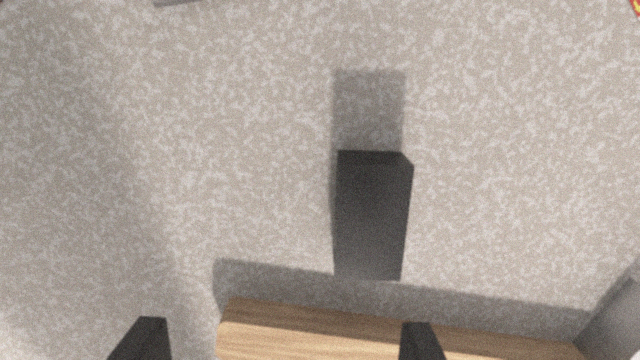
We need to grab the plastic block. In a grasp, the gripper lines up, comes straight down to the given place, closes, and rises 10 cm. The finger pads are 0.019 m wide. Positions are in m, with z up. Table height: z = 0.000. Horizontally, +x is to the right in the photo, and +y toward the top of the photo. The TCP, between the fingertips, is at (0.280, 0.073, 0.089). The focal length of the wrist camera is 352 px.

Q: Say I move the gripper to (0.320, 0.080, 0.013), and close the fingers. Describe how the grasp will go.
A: It's held firmly, and lifts cleanly.
